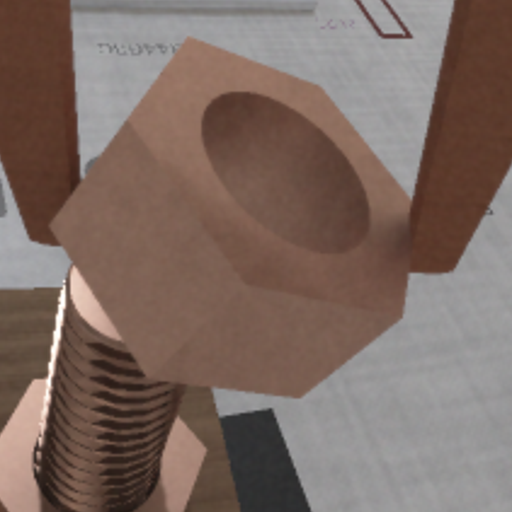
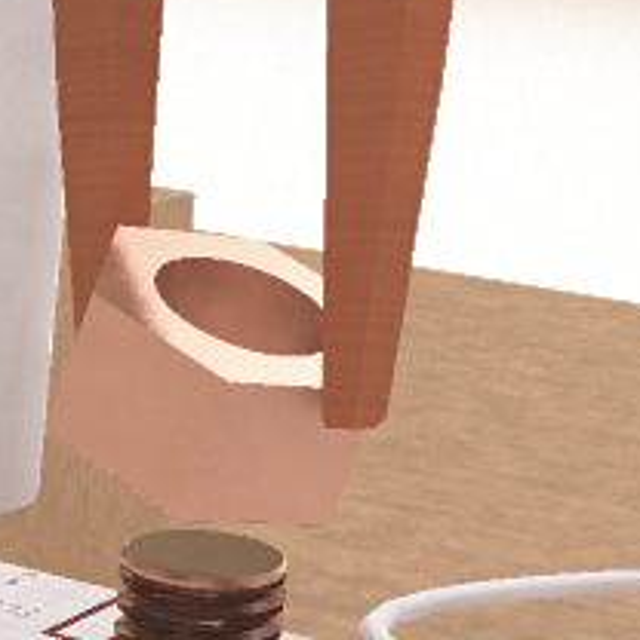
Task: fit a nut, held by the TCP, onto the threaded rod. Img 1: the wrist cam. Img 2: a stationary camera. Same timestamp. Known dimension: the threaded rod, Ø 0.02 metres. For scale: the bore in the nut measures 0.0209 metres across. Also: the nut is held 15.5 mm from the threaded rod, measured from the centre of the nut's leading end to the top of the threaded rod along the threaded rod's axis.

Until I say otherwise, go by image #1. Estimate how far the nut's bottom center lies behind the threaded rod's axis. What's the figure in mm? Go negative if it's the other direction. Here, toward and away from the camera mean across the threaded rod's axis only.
-7
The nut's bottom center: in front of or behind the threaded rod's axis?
In front
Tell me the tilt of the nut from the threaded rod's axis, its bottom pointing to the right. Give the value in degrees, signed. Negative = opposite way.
-20
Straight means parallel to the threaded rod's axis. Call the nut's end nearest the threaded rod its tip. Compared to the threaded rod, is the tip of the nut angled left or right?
Left.
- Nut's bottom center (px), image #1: [201, 261]
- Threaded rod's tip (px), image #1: [140, 287]
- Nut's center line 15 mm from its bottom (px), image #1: [277, 180]
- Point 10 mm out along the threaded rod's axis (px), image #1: [153, 235]
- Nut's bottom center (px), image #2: [197, 438]
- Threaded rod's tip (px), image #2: [205, 553]
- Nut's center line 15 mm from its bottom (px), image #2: [239, 321]
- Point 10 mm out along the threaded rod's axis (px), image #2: [213, 466]
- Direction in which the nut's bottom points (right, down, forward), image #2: [-0.33, 0.91, 0.25]
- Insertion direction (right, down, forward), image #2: [-0.09, 1.00, 0.01]
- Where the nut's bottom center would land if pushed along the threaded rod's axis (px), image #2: [184, 576]
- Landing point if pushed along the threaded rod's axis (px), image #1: [176, 342]
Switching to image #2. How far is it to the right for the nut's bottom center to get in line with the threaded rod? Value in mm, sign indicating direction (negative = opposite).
2
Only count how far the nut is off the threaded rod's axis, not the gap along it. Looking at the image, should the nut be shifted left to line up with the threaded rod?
No
